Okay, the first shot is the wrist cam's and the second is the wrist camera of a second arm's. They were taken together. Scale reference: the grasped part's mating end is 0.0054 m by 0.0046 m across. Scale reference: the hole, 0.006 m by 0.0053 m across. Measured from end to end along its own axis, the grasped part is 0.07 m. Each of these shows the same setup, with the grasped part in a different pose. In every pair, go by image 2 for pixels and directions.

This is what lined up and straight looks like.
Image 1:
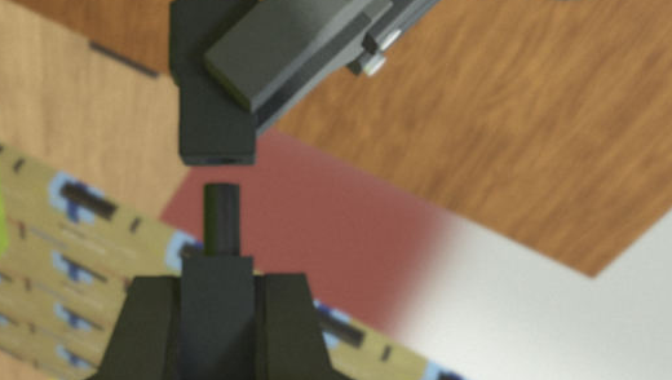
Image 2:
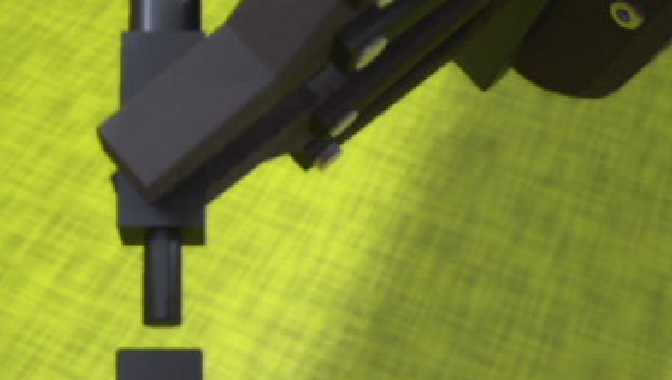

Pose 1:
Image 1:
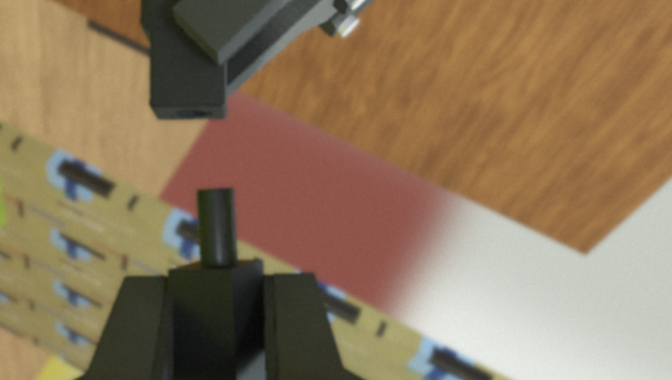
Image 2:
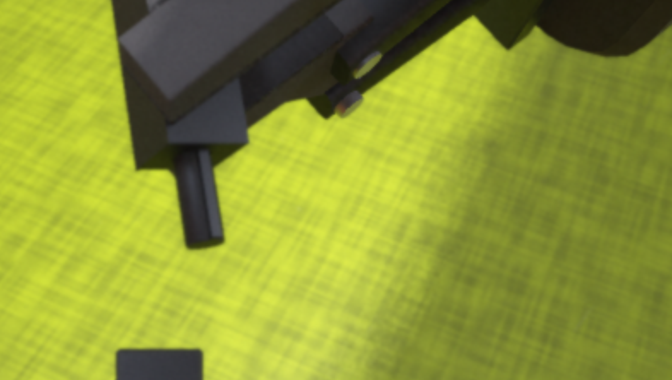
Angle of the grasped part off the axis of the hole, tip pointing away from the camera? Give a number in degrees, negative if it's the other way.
+2
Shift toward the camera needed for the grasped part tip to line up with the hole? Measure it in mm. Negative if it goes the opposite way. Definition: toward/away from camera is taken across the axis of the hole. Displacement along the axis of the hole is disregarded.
-3.8
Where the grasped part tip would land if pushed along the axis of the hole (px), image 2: [205, 350]

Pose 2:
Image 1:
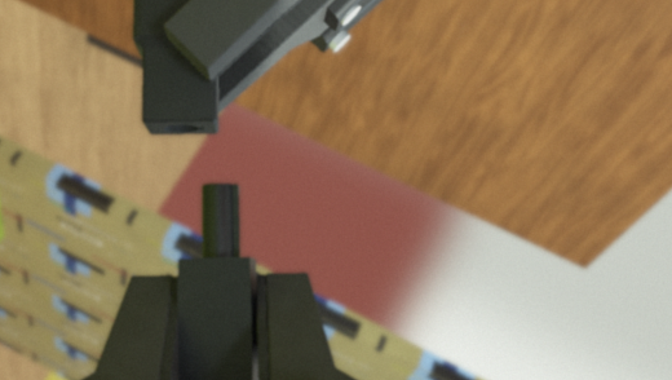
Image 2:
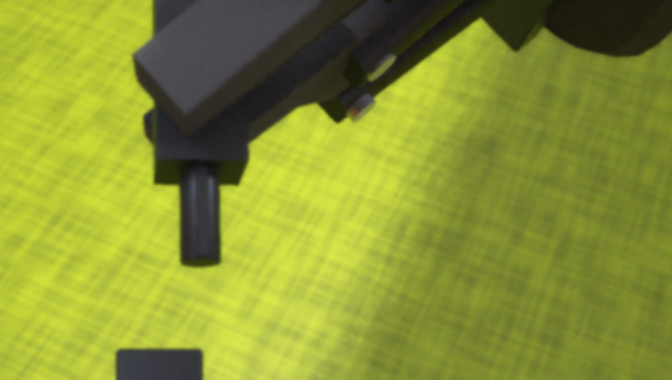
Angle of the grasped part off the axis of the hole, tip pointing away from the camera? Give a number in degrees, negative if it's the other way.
0
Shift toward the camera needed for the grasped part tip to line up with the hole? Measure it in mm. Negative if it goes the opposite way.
-5.7
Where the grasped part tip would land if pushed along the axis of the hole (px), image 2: [200, 347]

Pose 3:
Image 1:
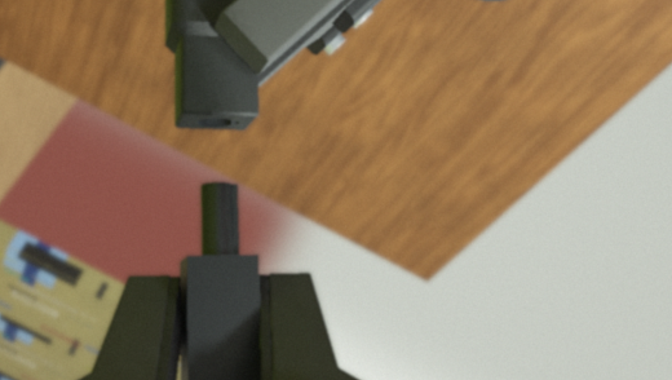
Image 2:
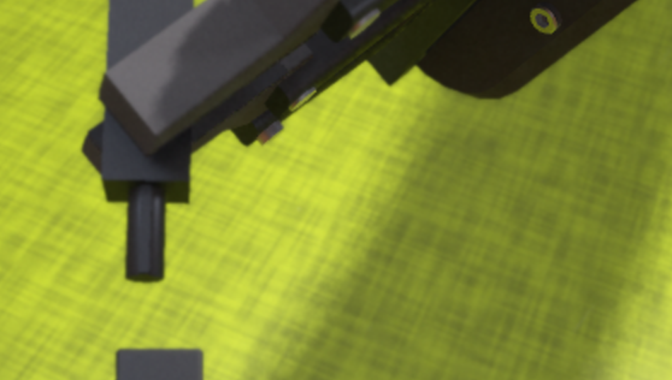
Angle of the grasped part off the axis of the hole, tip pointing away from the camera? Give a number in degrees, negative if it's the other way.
+1
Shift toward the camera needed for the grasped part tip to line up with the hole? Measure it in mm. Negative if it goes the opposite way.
-0.3
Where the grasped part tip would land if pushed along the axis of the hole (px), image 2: [143, 354]

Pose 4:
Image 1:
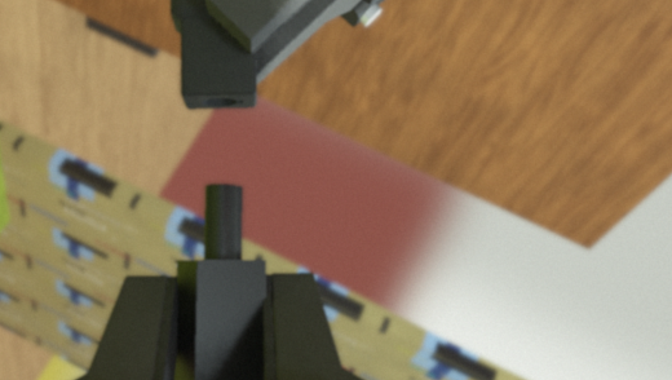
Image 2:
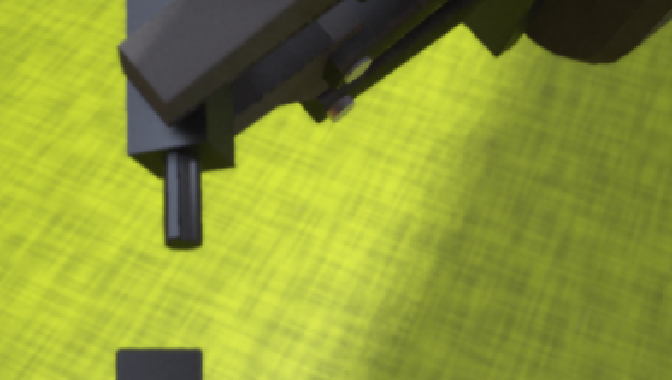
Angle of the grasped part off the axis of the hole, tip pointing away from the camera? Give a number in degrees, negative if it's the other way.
-2
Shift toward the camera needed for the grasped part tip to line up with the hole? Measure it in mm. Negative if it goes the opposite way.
-0.2
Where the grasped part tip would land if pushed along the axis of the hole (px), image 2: [183, 354]

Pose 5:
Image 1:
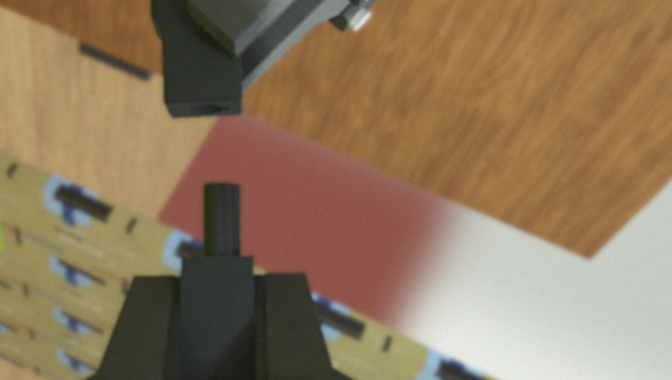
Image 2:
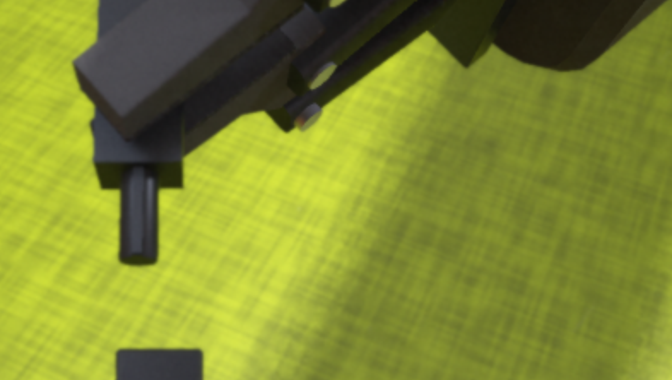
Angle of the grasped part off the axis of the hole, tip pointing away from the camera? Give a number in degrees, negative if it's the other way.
-2
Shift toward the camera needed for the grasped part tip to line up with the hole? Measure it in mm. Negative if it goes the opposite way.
-1.2
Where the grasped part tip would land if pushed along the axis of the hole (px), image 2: [136, 352]
